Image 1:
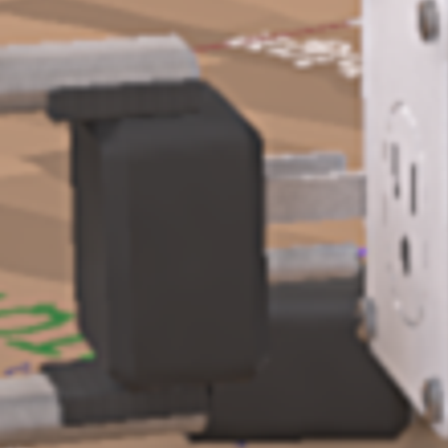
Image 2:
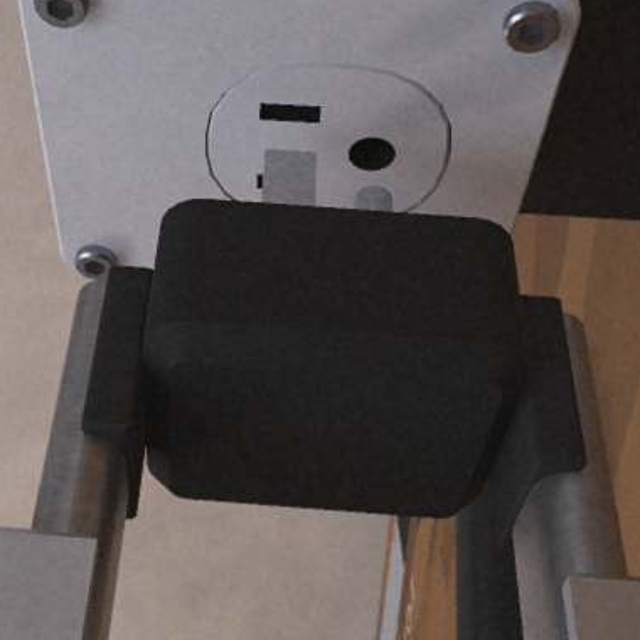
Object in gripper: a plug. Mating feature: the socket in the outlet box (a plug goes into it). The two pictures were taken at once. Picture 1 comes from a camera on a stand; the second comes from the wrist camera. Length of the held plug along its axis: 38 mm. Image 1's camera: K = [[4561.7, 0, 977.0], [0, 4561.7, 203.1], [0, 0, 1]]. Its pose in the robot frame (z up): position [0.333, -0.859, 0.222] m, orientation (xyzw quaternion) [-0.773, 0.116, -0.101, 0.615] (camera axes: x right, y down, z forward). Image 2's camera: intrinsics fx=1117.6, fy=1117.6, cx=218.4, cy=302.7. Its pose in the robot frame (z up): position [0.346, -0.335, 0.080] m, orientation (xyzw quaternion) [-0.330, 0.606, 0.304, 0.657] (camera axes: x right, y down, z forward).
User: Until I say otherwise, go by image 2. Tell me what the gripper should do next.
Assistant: Swing the plug's tail end 3° farther from the camera, pivoting on its tip. Then slide it straight in.
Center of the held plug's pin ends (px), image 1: (356, 219)
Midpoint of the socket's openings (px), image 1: (405, 215)
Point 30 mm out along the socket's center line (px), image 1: (195, 227)
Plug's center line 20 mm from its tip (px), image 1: (217, 229)
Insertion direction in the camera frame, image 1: [0.95, -0.06, 0.31]
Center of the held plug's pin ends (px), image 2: (326, 193)
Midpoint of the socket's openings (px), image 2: (326, 151)
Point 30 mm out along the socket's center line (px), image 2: (320, 337)
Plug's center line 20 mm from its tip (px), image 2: (325, 314)
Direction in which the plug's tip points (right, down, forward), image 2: [0.07, -0.76, 0.64]
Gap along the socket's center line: 7.0 mm
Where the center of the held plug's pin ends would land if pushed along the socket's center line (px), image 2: (328, 154)
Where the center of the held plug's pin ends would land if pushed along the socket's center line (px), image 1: (404, 216)
